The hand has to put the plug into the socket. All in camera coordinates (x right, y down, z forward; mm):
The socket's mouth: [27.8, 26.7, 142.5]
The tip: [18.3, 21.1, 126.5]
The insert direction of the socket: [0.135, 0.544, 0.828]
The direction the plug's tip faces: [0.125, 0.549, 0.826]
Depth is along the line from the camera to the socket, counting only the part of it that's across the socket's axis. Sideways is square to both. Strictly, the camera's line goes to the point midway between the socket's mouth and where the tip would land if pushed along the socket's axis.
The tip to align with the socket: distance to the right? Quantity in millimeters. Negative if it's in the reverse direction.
+6.7
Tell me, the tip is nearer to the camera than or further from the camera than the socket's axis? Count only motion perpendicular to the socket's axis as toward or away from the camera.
nearer
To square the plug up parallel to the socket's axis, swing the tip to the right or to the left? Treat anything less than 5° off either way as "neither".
neither
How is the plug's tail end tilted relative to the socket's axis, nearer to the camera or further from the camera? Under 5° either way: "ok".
ok
